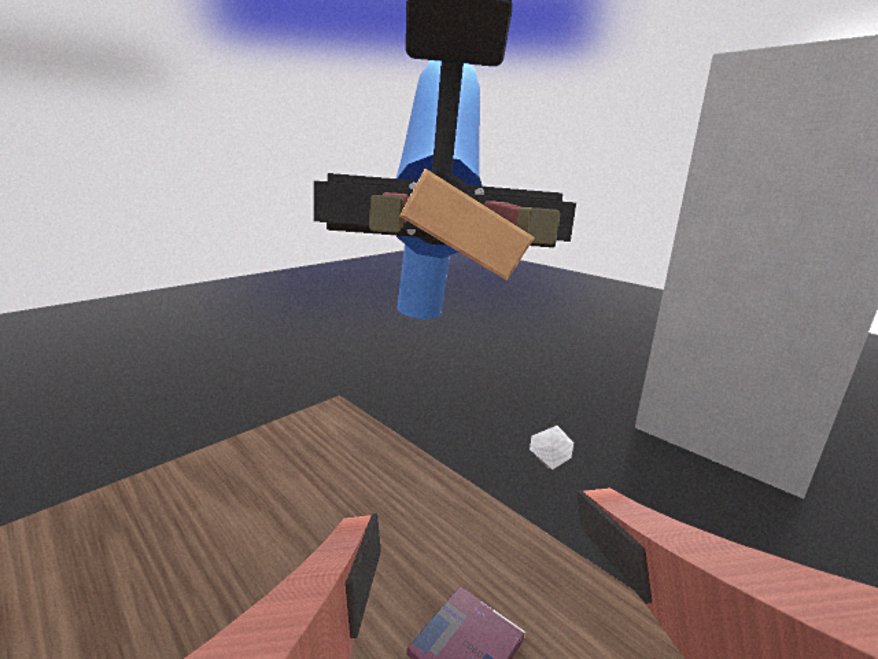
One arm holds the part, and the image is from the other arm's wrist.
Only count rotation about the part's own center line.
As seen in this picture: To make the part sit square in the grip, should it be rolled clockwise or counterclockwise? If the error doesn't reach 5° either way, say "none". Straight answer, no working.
Counterclockwise
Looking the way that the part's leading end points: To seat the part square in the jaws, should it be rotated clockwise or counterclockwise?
Clockwise
